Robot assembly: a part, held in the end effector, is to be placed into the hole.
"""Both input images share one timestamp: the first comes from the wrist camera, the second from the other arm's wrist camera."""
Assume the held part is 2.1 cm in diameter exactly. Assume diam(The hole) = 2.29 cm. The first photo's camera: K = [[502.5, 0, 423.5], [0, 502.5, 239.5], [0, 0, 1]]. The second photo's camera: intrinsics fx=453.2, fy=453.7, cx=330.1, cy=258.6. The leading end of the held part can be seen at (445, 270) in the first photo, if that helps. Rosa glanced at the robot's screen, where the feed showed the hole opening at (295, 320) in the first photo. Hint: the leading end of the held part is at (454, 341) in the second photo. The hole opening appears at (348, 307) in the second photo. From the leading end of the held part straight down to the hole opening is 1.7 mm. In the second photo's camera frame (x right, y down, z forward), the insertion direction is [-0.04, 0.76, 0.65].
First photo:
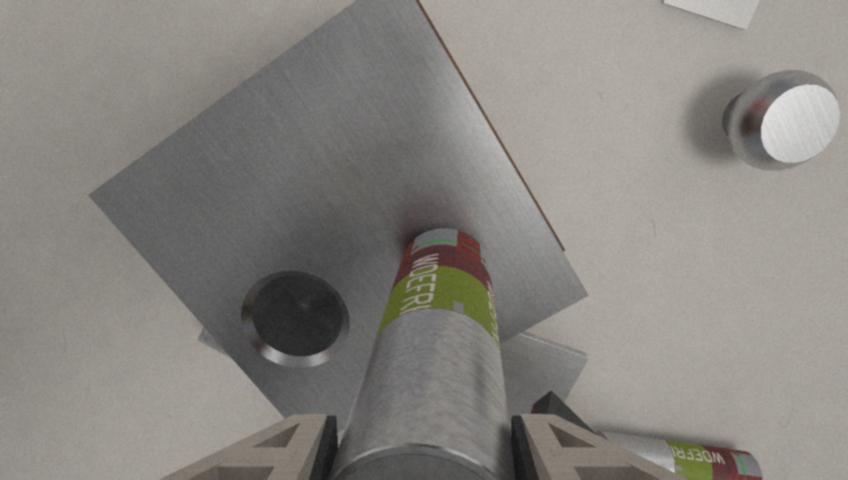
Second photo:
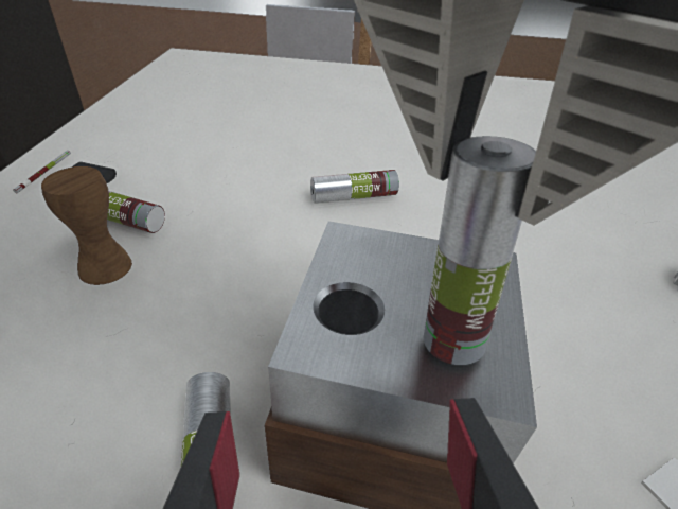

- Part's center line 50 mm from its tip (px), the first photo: (431, 405)
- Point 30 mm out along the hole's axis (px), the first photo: (257, 395)
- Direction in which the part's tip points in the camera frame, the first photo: [0.08, -0.32, 0.94]
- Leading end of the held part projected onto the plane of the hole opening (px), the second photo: (452, 344)
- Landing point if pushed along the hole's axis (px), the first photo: (444, 267)
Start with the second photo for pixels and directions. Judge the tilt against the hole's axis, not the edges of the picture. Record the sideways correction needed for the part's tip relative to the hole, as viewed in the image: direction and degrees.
Left, 4°
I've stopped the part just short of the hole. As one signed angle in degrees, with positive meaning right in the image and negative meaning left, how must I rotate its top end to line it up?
4°
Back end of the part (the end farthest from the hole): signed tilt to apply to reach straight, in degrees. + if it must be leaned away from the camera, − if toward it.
-2°
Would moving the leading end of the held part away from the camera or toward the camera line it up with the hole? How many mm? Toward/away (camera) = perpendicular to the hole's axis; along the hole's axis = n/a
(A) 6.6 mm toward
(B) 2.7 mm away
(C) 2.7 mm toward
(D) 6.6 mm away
D
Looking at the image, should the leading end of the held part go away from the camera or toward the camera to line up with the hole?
Away
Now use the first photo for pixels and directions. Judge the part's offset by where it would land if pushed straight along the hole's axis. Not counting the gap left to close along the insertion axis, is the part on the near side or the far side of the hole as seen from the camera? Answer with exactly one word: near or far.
near
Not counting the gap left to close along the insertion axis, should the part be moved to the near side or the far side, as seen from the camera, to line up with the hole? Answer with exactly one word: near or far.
far
